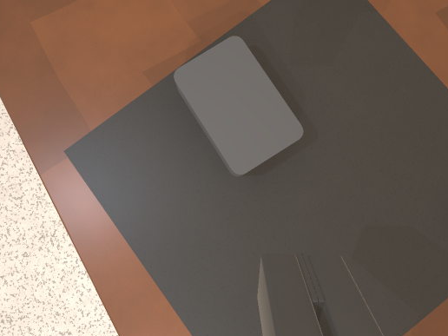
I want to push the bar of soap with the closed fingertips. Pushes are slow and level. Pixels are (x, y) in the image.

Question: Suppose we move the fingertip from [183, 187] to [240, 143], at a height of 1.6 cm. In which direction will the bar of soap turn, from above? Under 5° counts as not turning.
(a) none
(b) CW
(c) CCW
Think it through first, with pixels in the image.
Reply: In the image, it goes mostly right.
The center of mass is at [236, 108].
The push's line passes below the center of mass.
Pushing right, below the center of mass, turns it counterclockwise.
Answer: c
